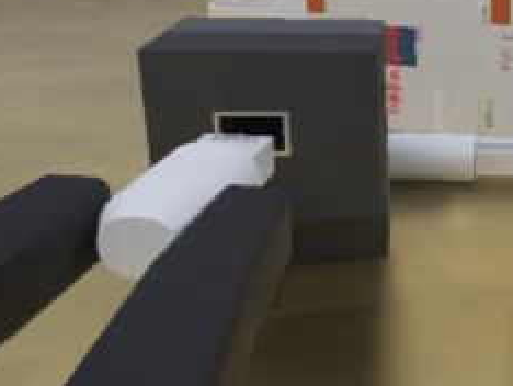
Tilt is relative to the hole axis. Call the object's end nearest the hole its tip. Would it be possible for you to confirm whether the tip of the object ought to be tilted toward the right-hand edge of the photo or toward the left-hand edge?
It ought to be tilted toward the left-hand edge.
